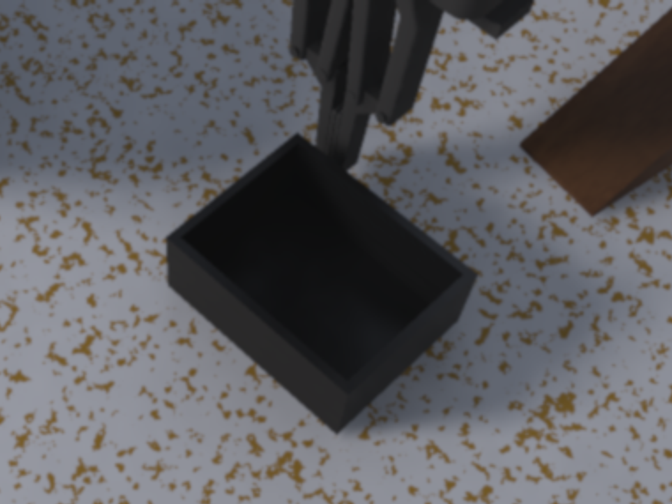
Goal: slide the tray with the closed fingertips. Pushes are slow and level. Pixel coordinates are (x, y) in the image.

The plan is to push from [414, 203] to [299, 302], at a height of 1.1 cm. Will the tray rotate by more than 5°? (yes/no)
no
